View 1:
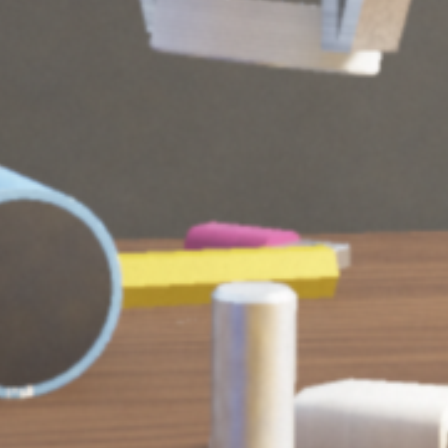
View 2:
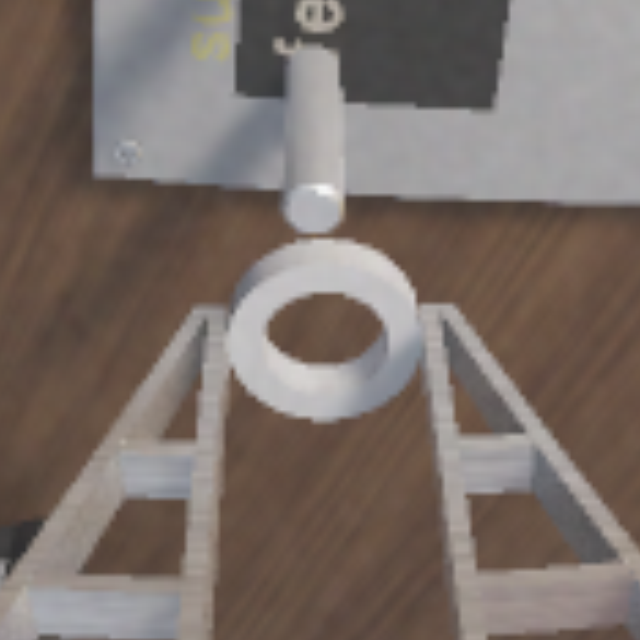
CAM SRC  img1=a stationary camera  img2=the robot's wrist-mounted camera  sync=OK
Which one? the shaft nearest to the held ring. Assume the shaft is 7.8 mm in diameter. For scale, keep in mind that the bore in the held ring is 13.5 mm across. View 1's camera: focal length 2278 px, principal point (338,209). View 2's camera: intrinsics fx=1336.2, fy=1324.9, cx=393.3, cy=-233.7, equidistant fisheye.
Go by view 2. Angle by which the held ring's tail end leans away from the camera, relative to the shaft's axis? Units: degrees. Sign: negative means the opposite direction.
-6

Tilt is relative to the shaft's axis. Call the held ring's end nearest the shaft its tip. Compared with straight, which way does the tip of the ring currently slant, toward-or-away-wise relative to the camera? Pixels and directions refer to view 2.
Away from the camera

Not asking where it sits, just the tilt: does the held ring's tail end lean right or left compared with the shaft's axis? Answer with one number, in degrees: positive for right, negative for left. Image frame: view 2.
1
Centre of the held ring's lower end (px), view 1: (263,61)
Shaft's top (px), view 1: (253,288)
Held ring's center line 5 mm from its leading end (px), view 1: (269,6)
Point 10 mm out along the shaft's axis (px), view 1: (255,180)
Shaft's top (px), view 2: (313,212)
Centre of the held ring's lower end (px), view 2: (323,317)
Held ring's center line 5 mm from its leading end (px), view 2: (325,342)
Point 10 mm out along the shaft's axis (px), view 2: (314,259)
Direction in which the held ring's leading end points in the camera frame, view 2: [-0.08, -0.15, 0.99]
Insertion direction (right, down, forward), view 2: [-0.05, -0.26, 0.96]
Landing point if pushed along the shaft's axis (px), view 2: (322,212)
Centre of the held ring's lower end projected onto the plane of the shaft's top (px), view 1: (260,289)
